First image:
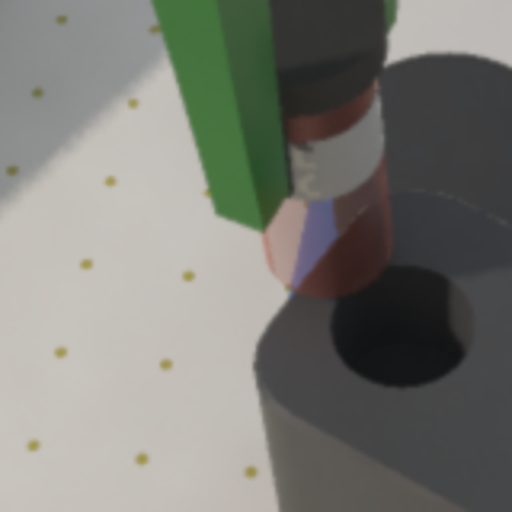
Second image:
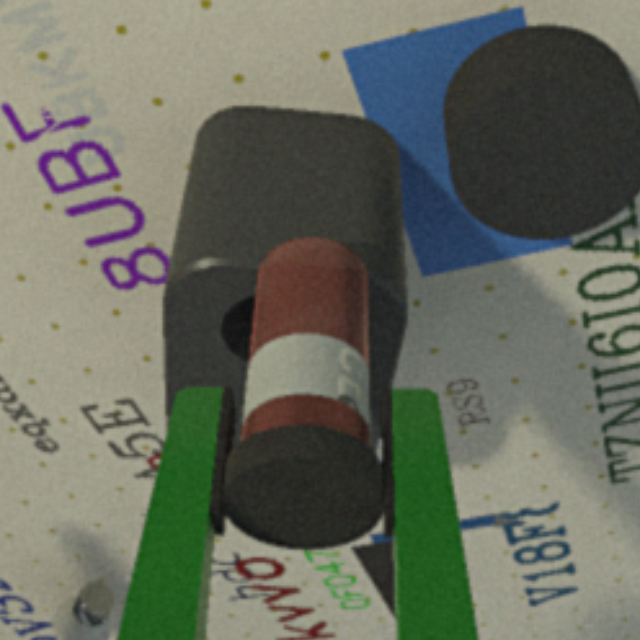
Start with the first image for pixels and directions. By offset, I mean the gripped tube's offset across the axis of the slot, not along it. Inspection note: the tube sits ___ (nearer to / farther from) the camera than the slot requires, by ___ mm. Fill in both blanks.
Farther from, 12.3 mm
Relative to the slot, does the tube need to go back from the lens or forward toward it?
Forward toward the lens, 12.3 mm.
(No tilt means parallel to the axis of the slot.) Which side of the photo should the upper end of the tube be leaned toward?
The right.
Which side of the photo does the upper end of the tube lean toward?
The left.
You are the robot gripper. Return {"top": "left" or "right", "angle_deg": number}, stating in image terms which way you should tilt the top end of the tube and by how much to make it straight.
{"top": "right", "angle_deg": 2}
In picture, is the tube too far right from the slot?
No
